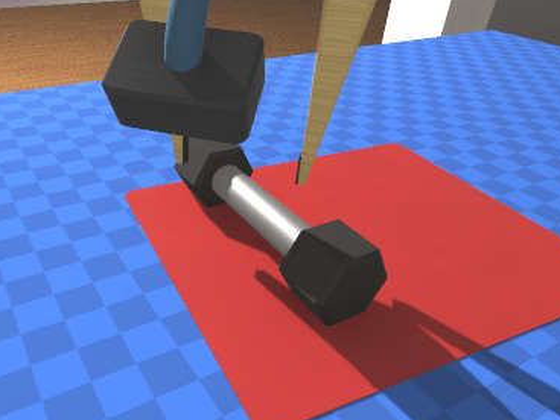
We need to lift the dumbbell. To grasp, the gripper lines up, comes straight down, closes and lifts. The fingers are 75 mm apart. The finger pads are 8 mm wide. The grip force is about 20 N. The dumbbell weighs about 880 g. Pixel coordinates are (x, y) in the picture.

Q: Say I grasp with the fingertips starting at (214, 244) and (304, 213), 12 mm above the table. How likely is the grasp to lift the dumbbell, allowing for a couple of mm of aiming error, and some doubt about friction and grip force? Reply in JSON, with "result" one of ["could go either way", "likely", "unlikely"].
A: {"result": "likely"}
